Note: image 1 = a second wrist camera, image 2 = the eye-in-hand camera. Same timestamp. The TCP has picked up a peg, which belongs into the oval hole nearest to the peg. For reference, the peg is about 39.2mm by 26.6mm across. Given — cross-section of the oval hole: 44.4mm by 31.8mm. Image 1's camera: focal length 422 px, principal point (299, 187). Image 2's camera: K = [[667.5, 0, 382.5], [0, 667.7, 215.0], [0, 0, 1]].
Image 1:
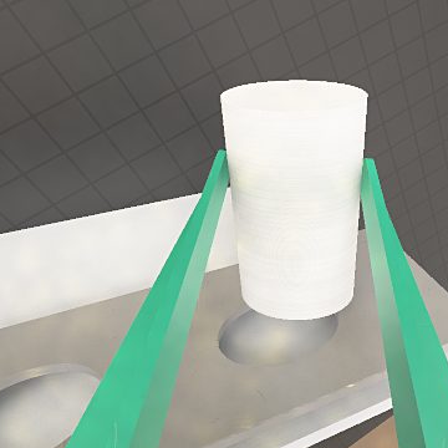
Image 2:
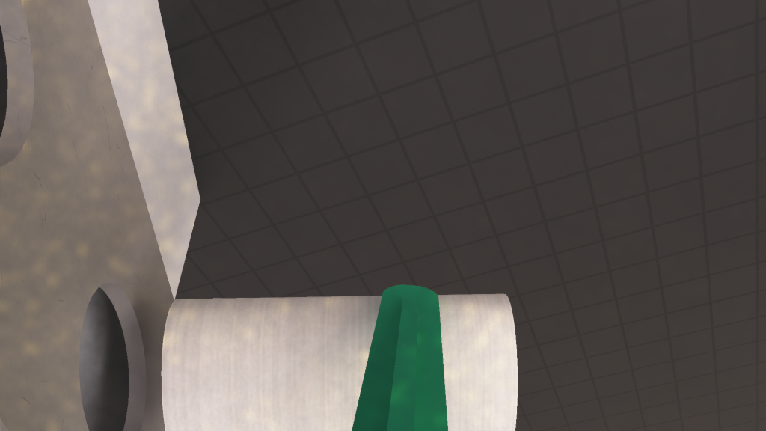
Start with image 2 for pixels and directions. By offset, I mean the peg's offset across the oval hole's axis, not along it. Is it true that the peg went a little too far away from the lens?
Yes
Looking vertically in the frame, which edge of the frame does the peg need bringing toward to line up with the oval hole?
The top edge
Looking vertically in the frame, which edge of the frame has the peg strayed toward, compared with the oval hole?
The bottom edge
